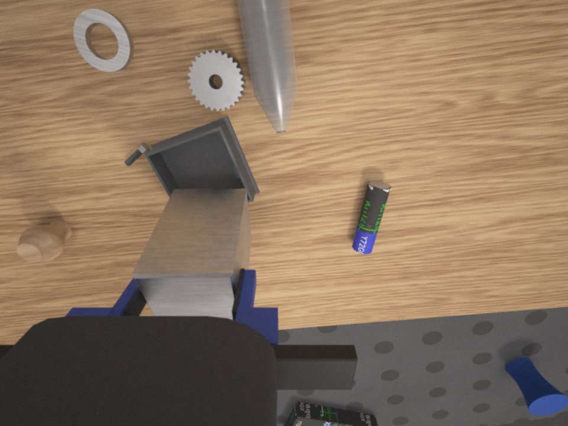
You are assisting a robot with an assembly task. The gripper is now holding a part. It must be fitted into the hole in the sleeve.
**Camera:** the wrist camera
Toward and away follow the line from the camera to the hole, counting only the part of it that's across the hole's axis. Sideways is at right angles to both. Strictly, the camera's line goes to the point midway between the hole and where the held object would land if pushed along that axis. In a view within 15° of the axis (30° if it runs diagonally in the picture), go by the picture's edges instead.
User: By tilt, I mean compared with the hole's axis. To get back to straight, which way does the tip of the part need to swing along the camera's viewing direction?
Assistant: Away from the camera
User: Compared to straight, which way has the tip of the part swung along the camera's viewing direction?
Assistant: Toward the camera
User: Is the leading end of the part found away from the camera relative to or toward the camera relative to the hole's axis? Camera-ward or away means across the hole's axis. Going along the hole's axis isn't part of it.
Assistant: Away
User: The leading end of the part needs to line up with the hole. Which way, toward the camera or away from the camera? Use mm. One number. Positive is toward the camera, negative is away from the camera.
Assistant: 14
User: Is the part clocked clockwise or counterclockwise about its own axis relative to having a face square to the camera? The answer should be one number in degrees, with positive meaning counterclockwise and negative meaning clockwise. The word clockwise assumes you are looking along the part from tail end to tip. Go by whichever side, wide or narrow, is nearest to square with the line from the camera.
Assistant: 20
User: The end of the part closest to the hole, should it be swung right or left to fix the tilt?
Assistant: It should be swung right.
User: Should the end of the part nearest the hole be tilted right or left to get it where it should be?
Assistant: right
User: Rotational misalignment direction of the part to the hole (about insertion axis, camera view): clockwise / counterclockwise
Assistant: clockwise
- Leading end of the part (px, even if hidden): (216, 215)
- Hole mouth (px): (201, 178)
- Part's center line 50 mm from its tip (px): (197, 282)
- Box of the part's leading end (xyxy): [177, 189, 249, 237]
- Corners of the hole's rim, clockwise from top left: (148, 156), (219, 130), (250, 199), (185, 220)
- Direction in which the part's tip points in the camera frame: [-0.01, -0.64, 0.77]
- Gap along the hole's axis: 6 mm
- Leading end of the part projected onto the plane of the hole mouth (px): (218, 210)
